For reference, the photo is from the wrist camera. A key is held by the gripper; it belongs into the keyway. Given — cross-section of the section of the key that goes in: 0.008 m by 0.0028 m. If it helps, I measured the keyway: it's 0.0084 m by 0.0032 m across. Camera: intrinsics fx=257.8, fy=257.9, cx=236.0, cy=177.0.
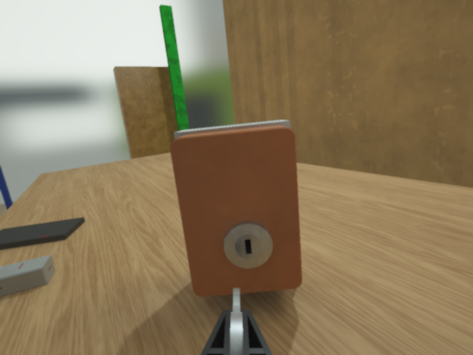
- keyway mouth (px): (248,246)
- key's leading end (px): (236,290)
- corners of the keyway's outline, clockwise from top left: (244,239), (250,238), (252,253), (246,254)
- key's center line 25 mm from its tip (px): (236,338)
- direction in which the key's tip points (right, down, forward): [0.00, -0.23, 0.97]
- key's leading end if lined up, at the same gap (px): (250,275)
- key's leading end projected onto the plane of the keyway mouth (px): (236,259)
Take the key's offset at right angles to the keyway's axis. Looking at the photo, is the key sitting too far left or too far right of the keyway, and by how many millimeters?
Too far left, 6 mm
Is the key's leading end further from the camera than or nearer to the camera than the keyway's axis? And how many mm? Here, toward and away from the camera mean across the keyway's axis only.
further, 7 mm
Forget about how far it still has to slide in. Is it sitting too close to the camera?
No
